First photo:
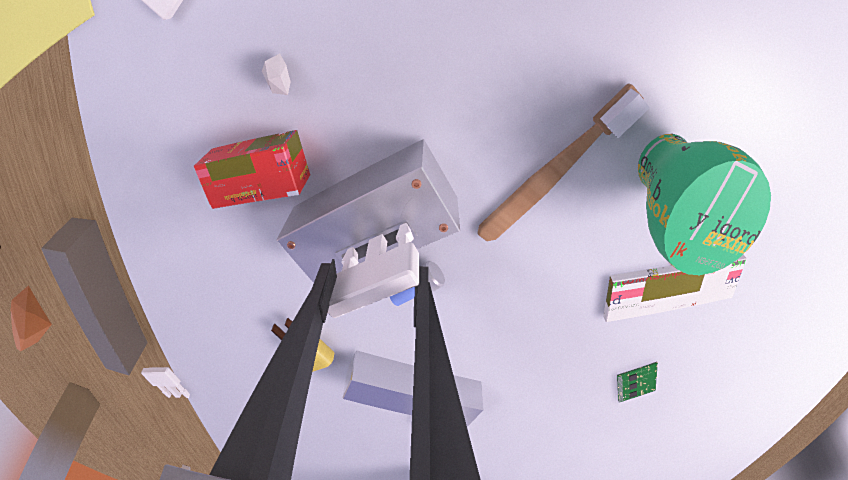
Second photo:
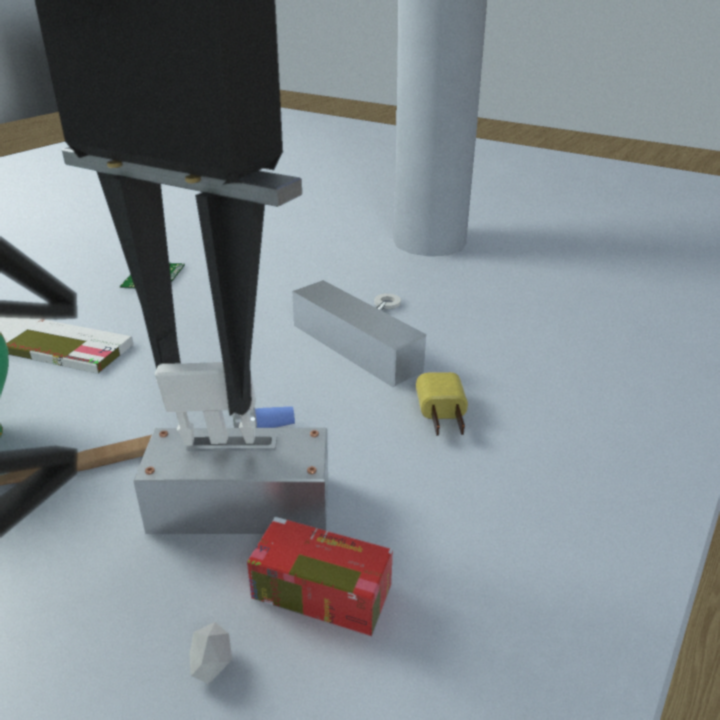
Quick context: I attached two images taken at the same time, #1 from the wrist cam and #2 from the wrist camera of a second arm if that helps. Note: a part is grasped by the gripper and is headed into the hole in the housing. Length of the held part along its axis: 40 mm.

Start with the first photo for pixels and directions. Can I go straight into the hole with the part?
No. Tilt the part's tail end 5 degrees to the far side, pivoting on its leading end. Shift the part 1.0 mm left and 5.6 mm to the far side. Then guide it straight in.
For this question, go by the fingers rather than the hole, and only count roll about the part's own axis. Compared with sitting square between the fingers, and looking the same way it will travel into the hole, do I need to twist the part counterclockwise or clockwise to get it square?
clockwise
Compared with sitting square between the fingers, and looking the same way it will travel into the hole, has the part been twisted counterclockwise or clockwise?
counterclockwise
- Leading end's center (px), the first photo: (378, 240)
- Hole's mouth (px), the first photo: (374, 245)
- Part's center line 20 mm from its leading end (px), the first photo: (374, 266)
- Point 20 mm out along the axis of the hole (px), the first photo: (369, 274)
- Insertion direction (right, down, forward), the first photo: [0.02, -0.58, 0.81]
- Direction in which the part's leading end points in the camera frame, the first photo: [-0.01, -0.51, 0.86]
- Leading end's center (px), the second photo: (219, 440)
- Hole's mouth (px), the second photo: (232, 441)
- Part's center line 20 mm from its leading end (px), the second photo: (211, 405)
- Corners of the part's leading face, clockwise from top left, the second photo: (186, 438), (255, 436), (253, 443), (184, 445)
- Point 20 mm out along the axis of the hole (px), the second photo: (227, 403)
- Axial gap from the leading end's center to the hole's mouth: 2.9 mm
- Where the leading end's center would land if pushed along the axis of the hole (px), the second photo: (220, 446)
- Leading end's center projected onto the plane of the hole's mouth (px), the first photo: (379, 236)
